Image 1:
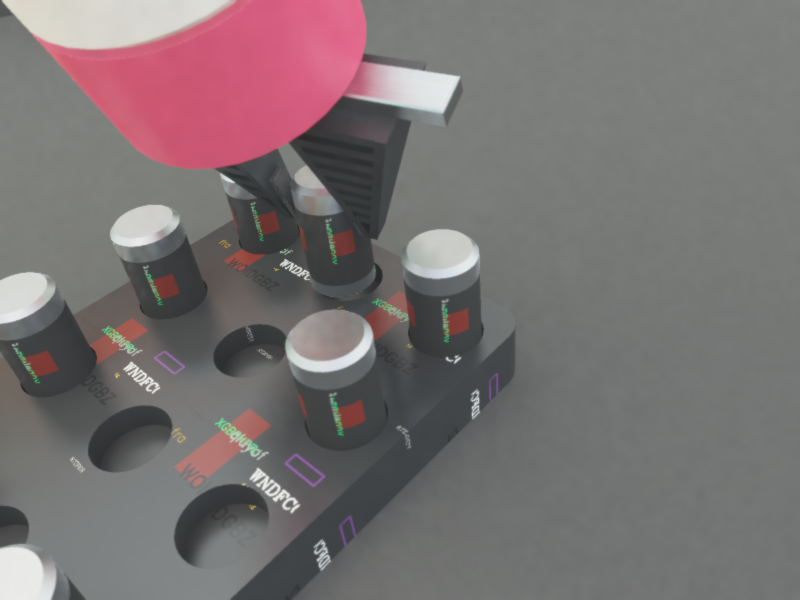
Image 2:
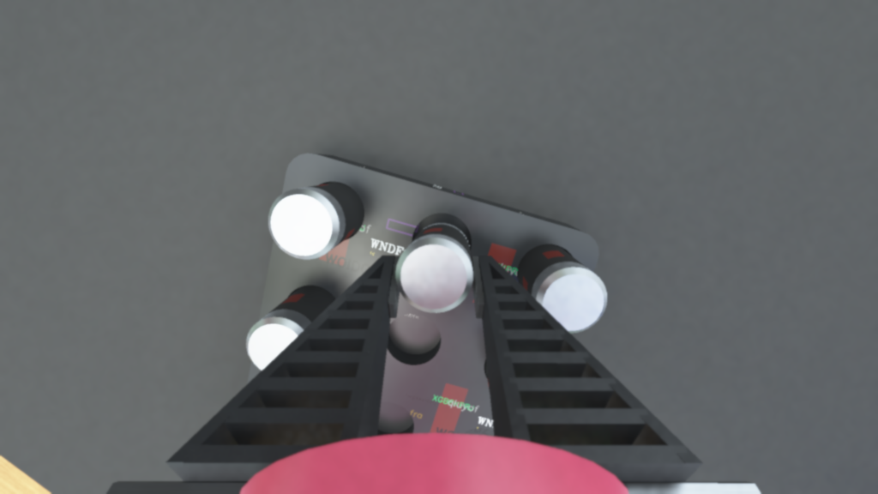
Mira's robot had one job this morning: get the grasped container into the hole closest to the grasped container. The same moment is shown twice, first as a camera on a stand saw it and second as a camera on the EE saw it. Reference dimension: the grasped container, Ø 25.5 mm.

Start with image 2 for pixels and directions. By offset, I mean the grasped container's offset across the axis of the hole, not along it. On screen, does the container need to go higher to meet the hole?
Yes
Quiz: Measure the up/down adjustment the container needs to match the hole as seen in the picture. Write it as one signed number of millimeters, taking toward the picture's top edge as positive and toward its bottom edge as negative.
+3.3 mm
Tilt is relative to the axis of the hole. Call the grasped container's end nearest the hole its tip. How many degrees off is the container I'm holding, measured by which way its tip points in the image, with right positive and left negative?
2°
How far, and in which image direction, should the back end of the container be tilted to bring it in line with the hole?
2° to the right
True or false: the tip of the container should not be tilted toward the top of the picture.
False
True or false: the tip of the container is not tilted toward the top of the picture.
True
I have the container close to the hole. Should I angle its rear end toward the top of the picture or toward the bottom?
Bottom
